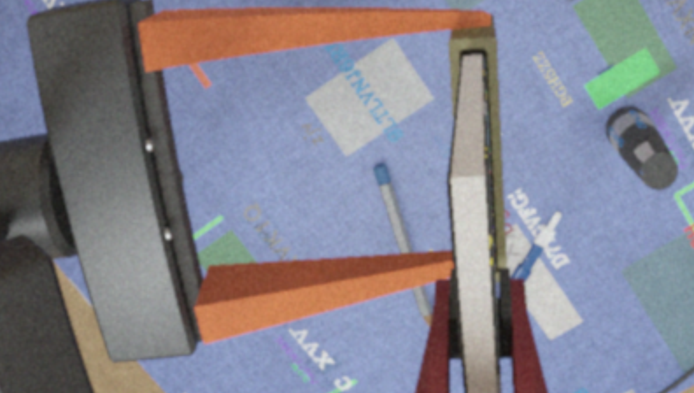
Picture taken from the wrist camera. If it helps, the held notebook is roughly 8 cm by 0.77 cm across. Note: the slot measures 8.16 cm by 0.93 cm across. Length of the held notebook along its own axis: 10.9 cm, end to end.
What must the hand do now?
It's lined up and straight, so push it straight in.

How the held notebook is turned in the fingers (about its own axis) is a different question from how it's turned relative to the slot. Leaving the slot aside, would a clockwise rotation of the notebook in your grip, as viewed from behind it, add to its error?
No

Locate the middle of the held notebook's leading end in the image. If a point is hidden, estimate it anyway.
(479, 176)

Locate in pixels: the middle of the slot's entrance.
(479, 168)

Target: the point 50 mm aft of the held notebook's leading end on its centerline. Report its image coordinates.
(479, 241)

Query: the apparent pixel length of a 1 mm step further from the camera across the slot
2.8

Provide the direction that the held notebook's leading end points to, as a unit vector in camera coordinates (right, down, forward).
[-0.04, -0.38, 0.92]

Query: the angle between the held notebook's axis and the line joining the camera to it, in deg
20°

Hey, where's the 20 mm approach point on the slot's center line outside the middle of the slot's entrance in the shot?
(479, 189)

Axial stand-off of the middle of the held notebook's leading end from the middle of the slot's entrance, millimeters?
7.3 mm

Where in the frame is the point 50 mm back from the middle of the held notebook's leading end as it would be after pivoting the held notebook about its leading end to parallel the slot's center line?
(479, 241)

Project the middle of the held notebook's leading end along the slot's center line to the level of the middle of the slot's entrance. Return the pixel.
(479, 168)
